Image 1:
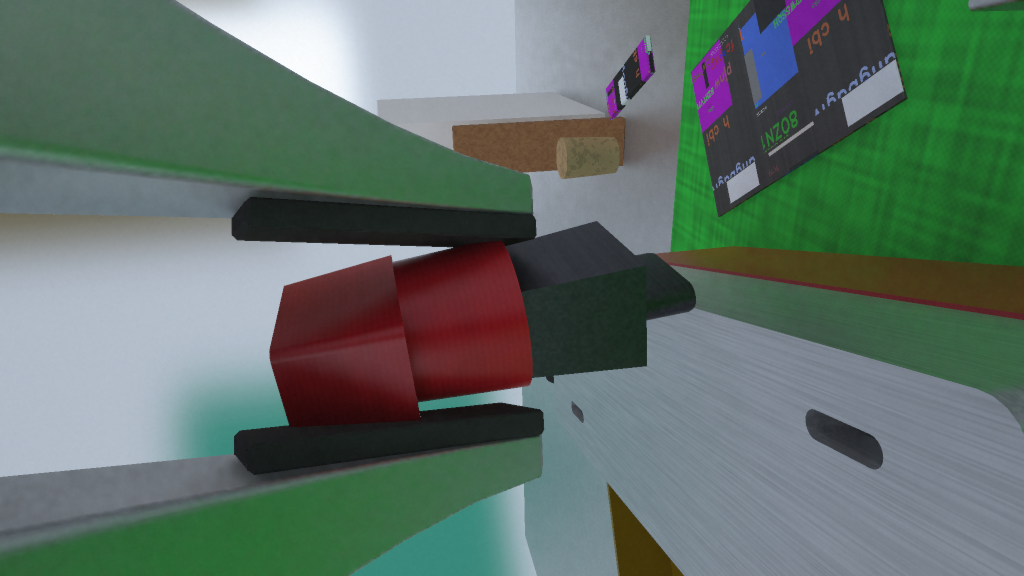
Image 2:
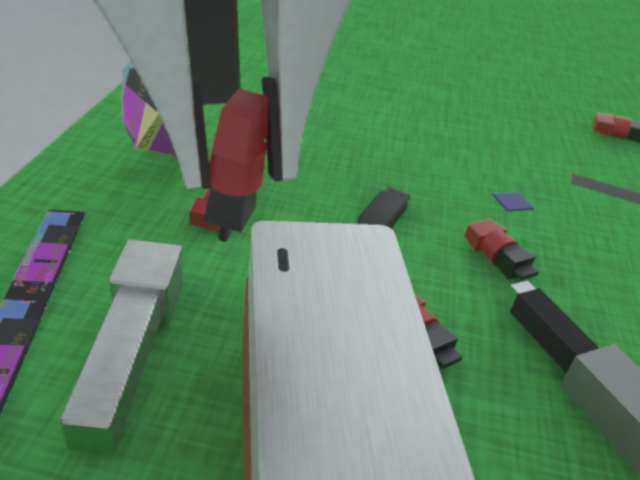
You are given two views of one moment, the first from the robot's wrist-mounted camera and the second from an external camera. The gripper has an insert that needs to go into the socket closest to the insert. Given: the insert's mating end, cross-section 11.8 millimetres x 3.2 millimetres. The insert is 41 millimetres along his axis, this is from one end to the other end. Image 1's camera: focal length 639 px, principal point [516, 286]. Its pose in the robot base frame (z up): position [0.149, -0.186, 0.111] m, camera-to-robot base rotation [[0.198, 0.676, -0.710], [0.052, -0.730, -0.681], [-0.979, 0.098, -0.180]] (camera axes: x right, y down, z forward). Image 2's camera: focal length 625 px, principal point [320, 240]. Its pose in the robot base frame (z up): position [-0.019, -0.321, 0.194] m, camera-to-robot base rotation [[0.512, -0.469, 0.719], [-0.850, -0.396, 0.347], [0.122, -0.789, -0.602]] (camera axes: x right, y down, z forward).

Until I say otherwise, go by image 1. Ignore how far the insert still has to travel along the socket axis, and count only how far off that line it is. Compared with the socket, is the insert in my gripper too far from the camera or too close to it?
It's too far from the camera.

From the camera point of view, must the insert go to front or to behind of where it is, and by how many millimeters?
To front, 1.3 mm

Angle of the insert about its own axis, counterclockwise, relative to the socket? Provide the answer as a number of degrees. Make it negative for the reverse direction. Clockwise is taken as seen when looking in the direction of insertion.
-18.2

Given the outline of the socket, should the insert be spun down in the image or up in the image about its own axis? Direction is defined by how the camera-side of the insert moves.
up
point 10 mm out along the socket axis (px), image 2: [285, 235]
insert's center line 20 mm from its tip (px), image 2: [235, 173]
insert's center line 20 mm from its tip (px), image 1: [495, 313]

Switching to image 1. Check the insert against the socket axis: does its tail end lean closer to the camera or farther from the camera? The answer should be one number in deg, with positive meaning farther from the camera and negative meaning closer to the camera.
1.1

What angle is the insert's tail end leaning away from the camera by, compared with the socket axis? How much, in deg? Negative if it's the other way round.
1.1
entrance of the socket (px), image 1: [841, 437]

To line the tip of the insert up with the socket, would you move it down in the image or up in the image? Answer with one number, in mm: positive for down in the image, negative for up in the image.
19.3

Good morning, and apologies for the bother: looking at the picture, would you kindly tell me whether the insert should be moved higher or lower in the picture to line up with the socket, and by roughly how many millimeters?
Lower, by 19.3 mm

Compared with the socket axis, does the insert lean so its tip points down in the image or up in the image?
up

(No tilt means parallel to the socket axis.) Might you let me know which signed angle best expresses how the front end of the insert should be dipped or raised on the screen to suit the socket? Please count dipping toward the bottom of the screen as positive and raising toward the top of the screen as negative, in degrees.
+4.5°
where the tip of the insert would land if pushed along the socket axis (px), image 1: [799, 266]
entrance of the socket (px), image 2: [283, 259]
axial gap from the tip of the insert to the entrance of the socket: 15.7 mm
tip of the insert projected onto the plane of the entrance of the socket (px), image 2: [225, 271]
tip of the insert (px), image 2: [227, 230]

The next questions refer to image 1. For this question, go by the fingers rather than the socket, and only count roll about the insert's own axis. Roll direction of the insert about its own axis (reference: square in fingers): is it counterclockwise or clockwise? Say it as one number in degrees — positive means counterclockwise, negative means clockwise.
-27.7
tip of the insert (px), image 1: [671, 279]

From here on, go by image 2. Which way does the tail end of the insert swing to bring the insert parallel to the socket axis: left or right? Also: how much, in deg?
4.6 degrees left

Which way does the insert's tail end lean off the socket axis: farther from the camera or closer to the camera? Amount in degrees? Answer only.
0.6 degrees farther
